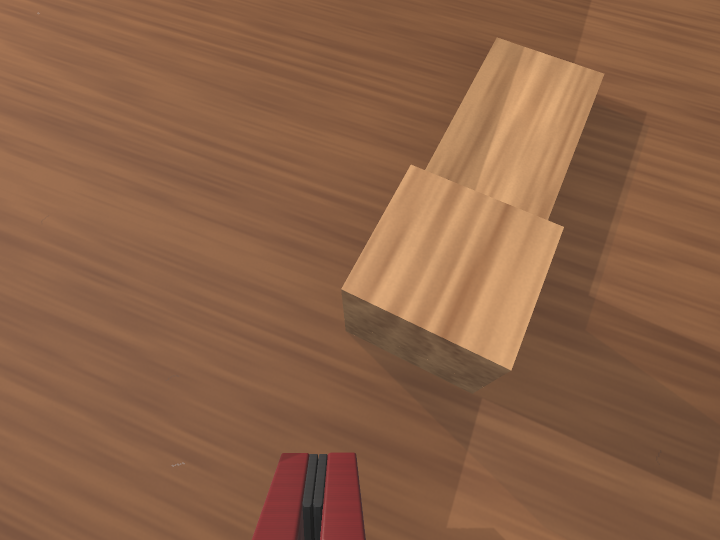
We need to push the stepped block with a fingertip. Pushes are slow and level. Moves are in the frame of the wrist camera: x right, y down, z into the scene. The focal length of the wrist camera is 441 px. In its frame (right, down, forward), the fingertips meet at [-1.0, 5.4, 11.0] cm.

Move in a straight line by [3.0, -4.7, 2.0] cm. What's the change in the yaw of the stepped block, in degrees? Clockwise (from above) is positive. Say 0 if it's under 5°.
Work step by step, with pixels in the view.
The push goes from [319, 484] to [426, 293].
In the view, it goes mostly up.
The center of mass is at [473, 218]. Projected to the push's height, it's at [476, 212].
The push's line passes through the center of mass.
Pushing up, through the center of mass, slides it with almost no turn.
Answer: 0
